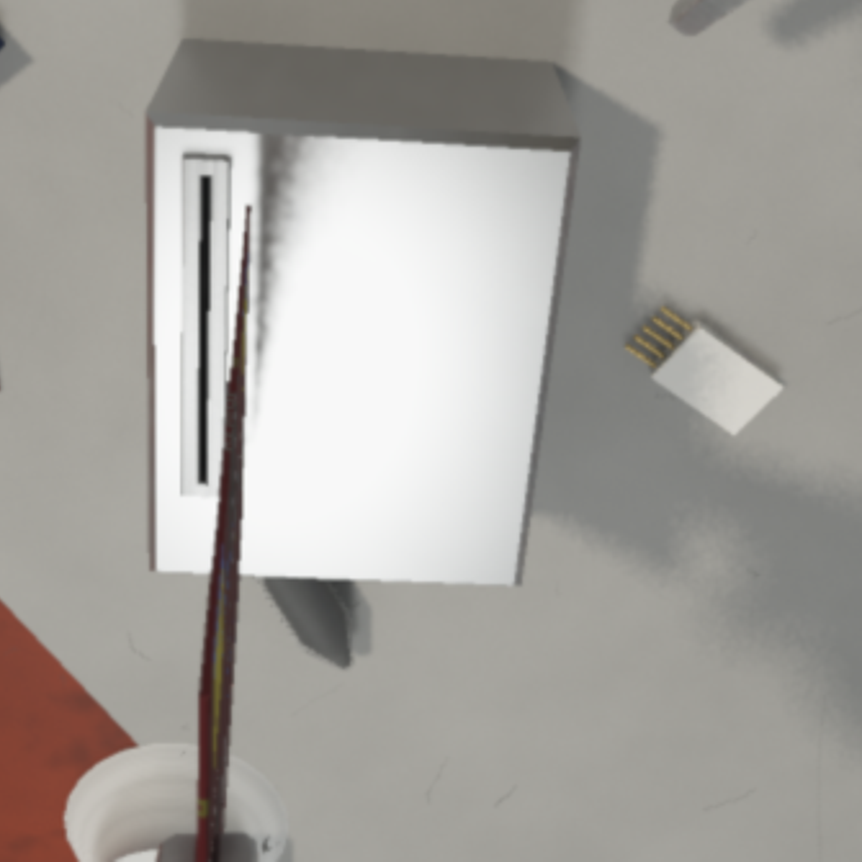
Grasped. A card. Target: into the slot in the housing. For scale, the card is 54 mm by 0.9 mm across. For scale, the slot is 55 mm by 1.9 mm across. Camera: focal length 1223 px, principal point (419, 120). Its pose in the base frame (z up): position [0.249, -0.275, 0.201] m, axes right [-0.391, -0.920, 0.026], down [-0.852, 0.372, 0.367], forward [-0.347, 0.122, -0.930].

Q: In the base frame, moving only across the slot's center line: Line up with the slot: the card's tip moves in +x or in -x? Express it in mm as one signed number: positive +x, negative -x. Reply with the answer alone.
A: 3.1
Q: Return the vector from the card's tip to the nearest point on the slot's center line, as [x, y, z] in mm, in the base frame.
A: [3.1, 6.4, 0.0]
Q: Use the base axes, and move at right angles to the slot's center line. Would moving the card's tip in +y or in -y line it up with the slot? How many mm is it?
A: +y, 6.4 mm
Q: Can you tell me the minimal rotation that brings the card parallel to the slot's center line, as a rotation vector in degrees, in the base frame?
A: [-4, 1, 0]
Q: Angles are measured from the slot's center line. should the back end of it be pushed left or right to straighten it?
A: left
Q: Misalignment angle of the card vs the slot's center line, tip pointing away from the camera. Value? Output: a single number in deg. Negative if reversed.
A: 1
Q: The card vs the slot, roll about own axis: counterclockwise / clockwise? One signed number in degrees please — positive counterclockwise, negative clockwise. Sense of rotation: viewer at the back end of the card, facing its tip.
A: 0
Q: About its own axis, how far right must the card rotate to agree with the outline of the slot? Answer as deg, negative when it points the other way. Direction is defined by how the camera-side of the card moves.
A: 0
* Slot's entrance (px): (203, 338)
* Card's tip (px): (244, 370)
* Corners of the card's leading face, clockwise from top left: (245, 212), (251, 212), (244, 512), (238, 512)
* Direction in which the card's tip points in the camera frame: [-0.09, -0.36, 0.93]
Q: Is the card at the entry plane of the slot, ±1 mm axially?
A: No
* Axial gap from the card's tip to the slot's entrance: 8.5 mm
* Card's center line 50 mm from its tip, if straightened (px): (195, 625)
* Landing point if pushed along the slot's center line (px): (250, 339)
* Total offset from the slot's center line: 7.1 mm
